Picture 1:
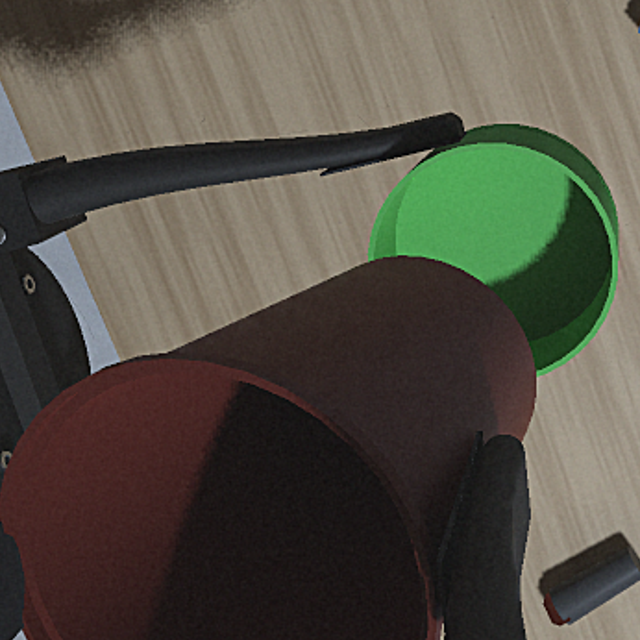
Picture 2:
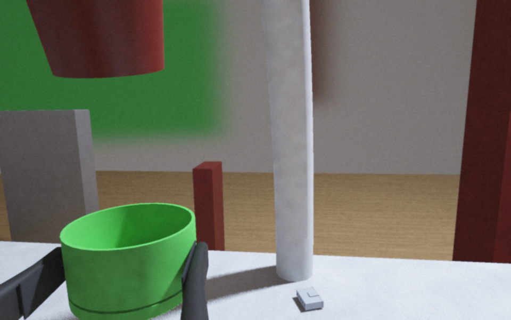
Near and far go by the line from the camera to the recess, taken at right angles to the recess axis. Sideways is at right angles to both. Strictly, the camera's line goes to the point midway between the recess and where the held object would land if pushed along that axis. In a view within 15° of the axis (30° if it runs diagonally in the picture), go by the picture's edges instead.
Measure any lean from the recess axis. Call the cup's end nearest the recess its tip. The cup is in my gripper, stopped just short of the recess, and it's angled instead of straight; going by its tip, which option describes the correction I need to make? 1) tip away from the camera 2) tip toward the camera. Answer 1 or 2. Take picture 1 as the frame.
1
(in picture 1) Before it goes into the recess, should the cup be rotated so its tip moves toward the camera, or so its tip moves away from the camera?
It should be rotated so its tip moves away from the camera.
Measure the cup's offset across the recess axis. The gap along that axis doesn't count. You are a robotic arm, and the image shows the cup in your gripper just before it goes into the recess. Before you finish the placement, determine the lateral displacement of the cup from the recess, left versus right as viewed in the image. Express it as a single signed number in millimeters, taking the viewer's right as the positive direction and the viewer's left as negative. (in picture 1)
-4.5 mm
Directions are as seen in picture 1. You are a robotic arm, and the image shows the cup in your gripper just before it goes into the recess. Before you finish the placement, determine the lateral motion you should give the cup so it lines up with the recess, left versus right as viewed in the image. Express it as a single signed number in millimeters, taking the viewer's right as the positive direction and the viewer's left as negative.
+4.5 mm
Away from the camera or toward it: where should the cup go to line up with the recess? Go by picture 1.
Toward it
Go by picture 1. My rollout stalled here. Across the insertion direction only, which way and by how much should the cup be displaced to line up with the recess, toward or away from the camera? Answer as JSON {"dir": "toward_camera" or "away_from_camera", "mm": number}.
{"dir": "toward_camera", "mm": 2.4}
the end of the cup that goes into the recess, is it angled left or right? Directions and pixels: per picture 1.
right
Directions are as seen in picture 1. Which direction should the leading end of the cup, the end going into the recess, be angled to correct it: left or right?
left
